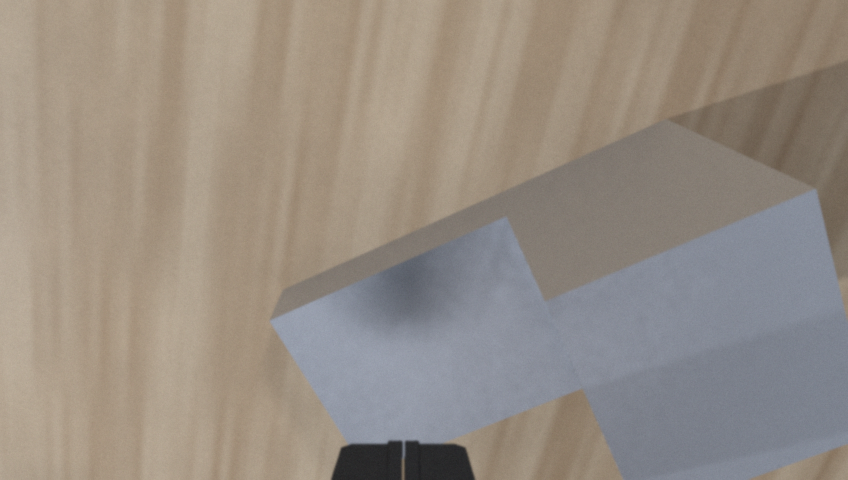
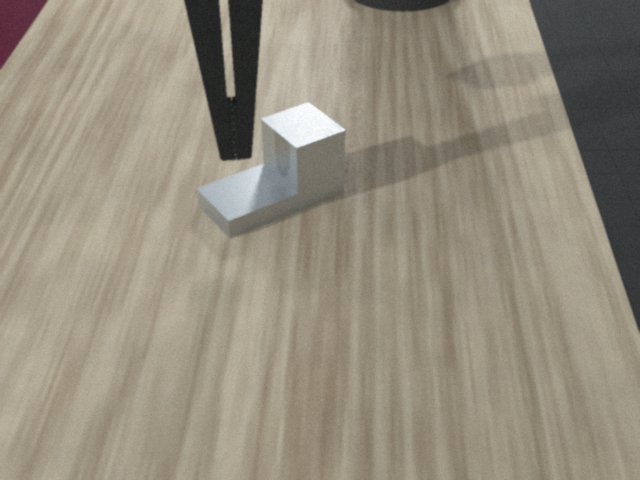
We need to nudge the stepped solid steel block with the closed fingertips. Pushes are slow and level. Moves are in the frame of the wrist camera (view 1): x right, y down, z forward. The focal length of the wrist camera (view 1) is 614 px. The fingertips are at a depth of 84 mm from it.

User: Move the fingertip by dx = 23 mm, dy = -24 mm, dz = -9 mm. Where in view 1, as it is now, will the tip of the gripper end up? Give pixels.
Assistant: (593, 293)

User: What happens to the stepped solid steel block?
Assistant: It slides, and turns clockwise by about 20° (seen from above).
